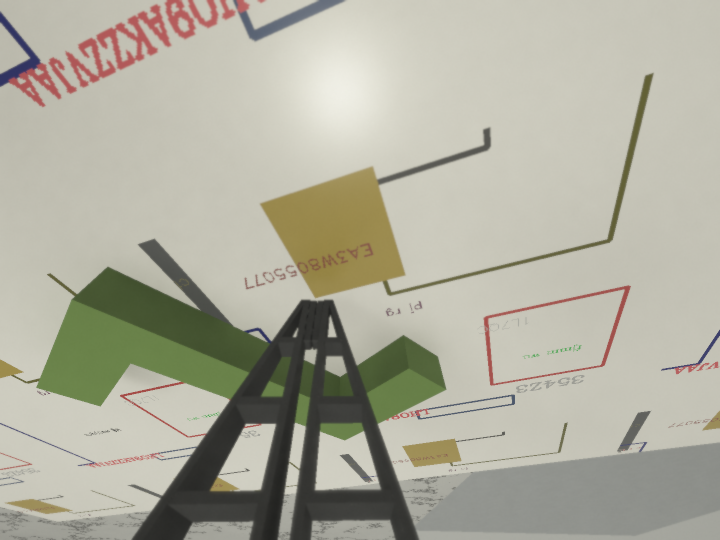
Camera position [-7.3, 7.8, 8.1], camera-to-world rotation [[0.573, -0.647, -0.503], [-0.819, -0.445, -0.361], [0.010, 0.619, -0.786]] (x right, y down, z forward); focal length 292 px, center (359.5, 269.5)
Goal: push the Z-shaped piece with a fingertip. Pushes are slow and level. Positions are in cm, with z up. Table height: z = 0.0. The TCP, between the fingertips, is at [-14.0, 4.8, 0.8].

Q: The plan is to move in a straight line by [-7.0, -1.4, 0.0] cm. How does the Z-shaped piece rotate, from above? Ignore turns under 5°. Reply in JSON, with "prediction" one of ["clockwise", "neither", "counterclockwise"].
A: {"prediction": "clockwise"}

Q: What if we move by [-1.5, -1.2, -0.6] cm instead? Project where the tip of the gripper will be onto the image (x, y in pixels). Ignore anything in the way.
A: [326, 326]

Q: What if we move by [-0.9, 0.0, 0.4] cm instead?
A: [303, 327]

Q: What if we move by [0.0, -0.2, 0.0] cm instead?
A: [322, 306]
